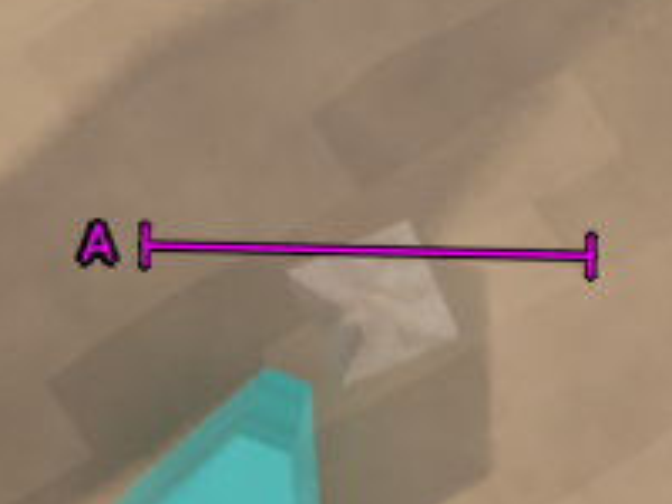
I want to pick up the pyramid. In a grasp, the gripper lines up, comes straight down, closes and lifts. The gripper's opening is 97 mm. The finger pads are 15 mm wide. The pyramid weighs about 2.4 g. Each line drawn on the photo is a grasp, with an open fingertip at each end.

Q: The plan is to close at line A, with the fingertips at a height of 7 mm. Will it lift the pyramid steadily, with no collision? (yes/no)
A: no
